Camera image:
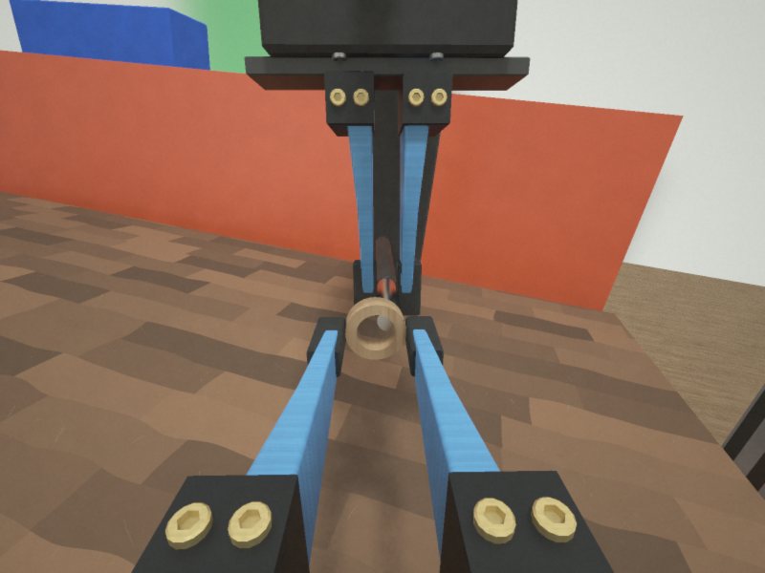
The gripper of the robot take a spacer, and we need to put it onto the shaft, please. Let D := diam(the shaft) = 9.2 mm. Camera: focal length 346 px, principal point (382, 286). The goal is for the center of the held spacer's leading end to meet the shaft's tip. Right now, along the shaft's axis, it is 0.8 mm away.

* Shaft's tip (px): (388, 320)
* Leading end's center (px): (374, 323)
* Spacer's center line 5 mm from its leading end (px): (375, 329)
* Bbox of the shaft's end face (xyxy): [377, 310, 400, 331]
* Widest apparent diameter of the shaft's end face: 23 px
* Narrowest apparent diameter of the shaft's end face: 21 px
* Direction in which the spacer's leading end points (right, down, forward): [-0.08, -0.35, 0.93]
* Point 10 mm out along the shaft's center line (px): (389, 333)
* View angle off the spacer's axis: 27 deg
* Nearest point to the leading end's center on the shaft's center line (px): (388, 321)
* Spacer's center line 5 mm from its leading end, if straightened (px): (374, 329)
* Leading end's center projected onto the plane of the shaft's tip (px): (374, 322)

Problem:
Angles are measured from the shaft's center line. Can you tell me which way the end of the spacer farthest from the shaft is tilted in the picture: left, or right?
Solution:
Right

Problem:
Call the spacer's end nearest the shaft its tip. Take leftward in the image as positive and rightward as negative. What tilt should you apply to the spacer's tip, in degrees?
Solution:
-4°

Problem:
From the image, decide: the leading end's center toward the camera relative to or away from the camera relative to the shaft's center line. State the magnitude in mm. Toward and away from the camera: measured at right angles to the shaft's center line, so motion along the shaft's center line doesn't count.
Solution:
1 mm away

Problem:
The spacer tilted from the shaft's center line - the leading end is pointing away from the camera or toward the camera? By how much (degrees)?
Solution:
0 deg
